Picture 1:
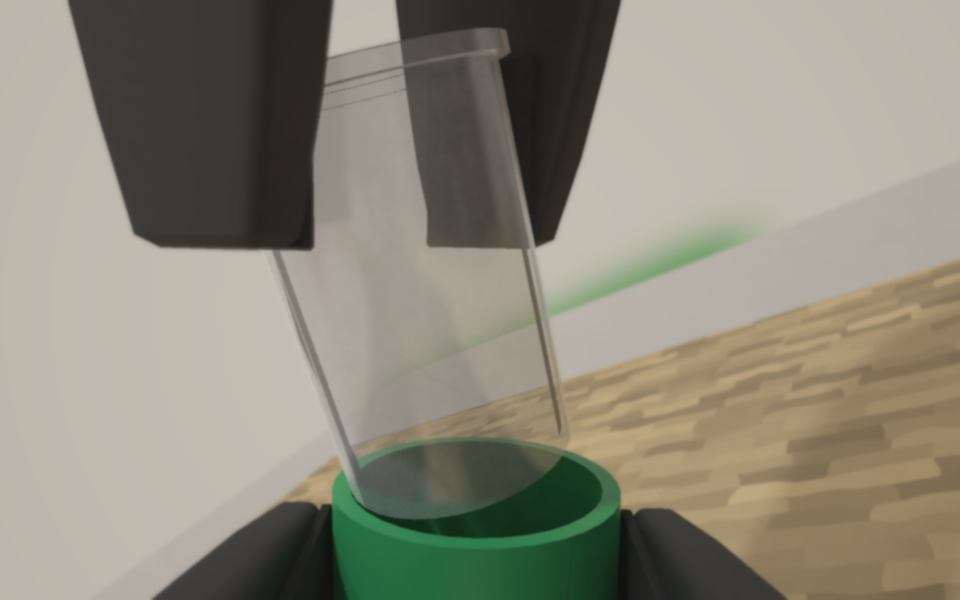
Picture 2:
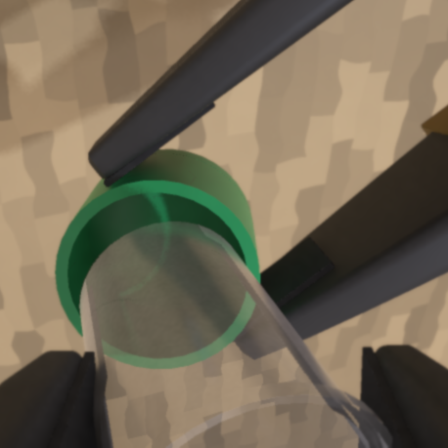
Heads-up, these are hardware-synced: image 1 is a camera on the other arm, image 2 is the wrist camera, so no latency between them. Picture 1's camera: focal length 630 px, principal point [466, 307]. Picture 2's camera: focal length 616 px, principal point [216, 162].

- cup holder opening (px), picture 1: [476, 480]
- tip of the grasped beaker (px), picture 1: [459, 447]
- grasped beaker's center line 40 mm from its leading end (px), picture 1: [375, 148]
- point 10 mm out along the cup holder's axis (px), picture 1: [477, 408]
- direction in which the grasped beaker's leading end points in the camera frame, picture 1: [0.24, 0.93, 0.28]
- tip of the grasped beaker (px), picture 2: [165, 298]
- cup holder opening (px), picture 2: [157, 278]
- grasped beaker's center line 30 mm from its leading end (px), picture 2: [212, 413]
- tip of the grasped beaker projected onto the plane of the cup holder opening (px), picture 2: [167, 286]
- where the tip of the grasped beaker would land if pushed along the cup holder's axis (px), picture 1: [458, 481]
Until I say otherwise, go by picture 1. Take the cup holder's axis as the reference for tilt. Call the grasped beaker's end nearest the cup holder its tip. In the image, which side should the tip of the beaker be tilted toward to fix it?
Left
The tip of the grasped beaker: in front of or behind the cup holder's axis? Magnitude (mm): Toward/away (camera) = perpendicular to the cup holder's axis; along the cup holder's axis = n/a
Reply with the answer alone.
in front, 1 mm
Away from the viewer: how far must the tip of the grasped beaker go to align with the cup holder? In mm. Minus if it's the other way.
+1
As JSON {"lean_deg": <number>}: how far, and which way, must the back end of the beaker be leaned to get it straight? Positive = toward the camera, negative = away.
{"lean_deg": -11}
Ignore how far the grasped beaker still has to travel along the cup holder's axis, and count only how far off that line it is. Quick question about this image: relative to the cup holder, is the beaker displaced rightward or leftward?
It's displaced leftward.
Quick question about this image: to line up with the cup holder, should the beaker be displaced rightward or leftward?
It should be displaced rightward.
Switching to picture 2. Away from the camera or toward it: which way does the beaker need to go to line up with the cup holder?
toward
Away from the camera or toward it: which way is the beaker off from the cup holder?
away
